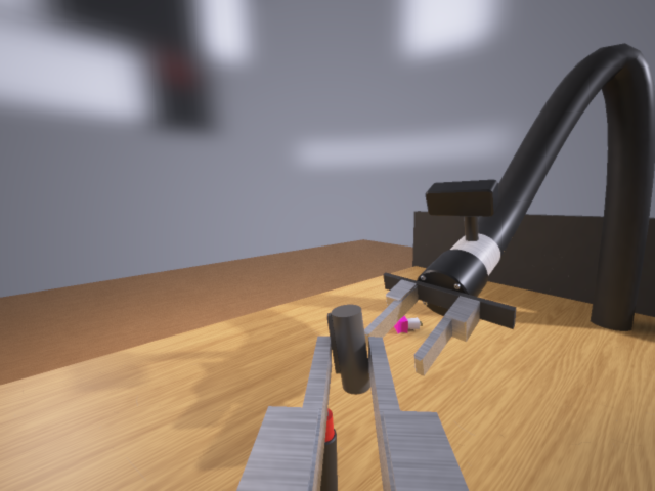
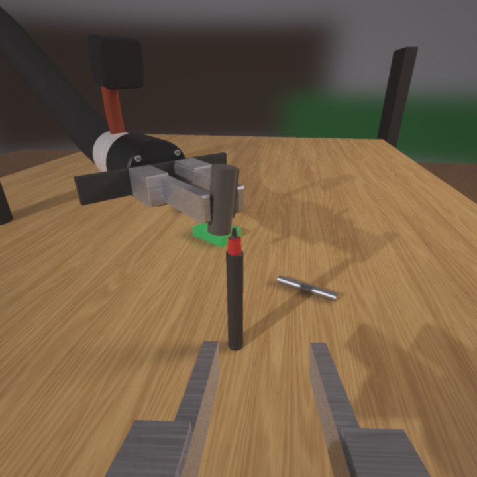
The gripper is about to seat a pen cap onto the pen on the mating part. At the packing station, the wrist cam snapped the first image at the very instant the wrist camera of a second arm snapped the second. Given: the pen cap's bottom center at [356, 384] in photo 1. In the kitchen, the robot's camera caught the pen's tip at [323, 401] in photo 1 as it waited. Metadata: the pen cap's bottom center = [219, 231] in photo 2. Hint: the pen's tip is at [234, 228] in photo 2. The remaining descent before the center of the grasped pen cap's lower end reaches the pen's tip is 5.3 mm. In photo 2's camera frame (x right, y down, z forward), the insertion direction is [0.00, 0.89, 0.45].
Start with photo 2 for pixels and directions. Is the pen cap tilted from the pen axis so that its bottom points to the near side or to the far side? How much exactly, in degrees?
Near side, 3.6 degrees

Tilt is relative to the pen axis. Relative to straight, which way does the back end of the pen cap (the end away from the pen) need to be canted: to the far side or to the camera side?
Camera side

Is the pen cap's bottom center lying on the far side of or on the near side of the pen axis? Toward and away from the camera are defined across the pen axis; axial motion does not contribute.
Near side

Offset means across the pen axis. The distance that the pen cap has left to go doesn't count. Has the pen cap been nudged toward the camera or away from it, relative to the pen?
Toward it

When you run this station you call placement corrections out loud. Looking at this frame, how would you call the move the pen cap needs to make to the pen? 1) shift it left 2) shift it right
2

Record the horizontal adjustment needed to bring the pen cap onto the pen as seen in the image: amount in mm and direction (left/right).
10 mm right

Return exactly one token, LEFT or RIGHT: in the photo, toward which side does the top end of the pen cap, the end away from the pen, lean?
RIGHT

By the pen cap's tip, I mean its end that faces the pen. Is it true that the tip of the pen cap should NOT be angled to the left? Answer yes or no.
yes
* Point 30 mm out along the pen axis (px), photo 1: [321, 347]
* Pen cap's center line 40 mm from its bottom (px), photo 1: [346, 313]
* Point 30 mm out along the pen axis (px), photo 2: [233, 186]
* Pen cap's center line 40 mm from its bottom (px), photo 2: [224, 169]
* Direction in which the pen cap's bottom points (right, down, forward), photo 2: [-0.10, 0.91, 0.39]
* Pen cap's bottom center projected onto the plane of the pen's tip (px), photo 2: [219, 238]
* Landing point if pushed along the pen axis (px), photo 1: [356, 393]

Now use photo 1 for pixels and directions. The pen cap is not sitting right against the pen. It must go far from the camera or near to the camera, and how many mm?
Near to the camera, by 6 mm.

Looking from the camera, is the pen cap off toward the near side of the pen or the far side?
Far side
